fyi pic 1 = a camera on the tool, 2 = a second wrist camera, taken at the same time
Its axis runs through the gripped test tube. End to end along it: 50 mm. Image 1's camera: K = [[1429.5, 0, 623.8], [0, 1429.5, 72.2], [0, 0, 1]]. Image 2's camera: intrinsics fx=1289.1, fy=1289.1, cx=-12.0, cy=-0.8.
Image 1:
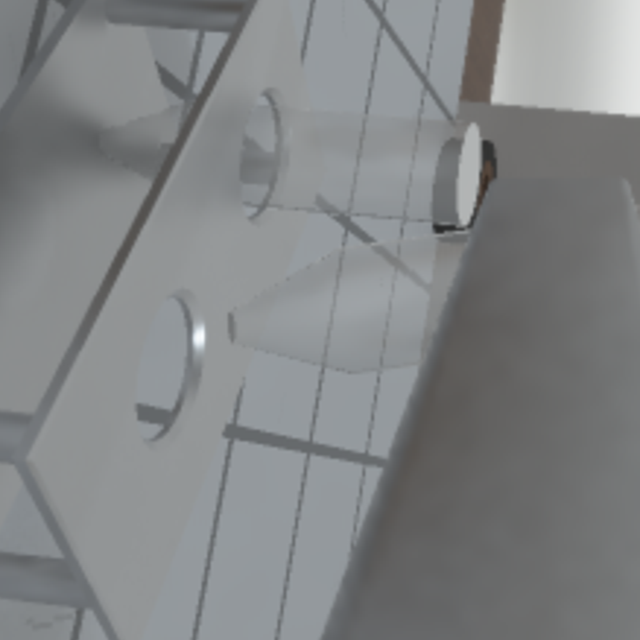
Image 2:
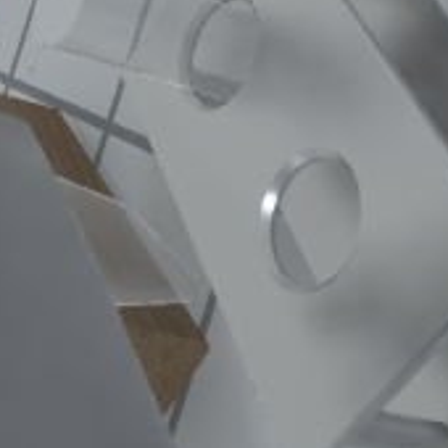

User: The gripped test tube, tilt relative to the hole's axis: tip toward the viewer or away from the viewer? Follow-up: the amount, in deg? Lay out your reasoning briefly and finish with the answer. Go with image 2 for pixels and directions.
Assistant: If it were straight, the gripped test tube would be seen about 54° from end-on
It's seen about 67° from end-on
Its back end leans 67 - 54 = 13° away from the viewer, so its tip points toward the viewer
Answer: Toward, 13°

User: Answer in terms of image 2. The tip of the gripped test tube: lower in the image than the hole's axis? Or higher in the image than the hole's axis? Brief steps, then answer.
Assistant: Tip at [191, 289], hole at [308, 219]
Gap along the axis ≈ 10.8 mm
Pushed straight in, it lands at [258, 304]
Its miss has a component of 93.9 px toward the bottom of the picture
Scale that way ≈ 7.91 px/mm
Offset = 93.9 / 7.91 = 11.9 mm
Answer: Lower

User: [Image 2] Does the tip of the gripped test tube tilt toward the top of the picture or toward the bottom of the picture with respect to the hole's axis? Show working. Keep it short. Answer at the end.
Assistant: Tip at [191, 289]
10 mm back along its center line: [120, 261]
If it were straight, that would be at [126, 274]
The difference has a component of 11.0 px toward the top of the picture
At about 8.22 px/mm, that's 11.0 / 8.22 = 1.3 mm
Its back end leans asin(1.3 / 10) = 7° that way, so its tip points toward the bottom of the picture
Answer: Down

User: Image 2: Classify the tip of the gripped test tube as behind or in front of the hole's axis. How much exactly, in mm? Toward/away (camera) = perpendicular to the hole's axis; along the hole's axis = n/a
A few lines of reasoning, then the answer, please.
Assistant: Image 2: tip at [191, 289], hole at [308, 219]
Image 1: tip at [231, 327], hole at [172, 369]
Let g be the gap along the axis, d the offset away from image 2's camera, and s the offset downward in image 2
s ≈ 11.9 mm
In image 2 it looks 11.8 mm out along the axis: 0.76 g + 0.65 d - 0.03 s = 11.8
In image 1 it looks -5.0 mm across the axis (down is positive): -1.0 d + 0.1 s = -5.0
Solving: g = 10.7 mm, d = 6.2 mm
Answer: Behind, 6.2 mm
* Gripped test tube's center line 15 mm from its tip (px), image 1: [371, 307]
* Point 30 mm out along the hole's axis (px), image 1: [425, 395]
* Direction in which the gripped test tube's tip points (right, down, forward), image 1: [-0.99, 0.13, -0.06]
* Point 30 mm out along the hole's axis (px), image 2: [111, 167]
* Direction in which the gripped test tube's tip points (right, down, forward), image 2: [0.91, 0.39, 0.17]
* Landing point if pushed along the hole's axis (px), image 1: [135, 317]
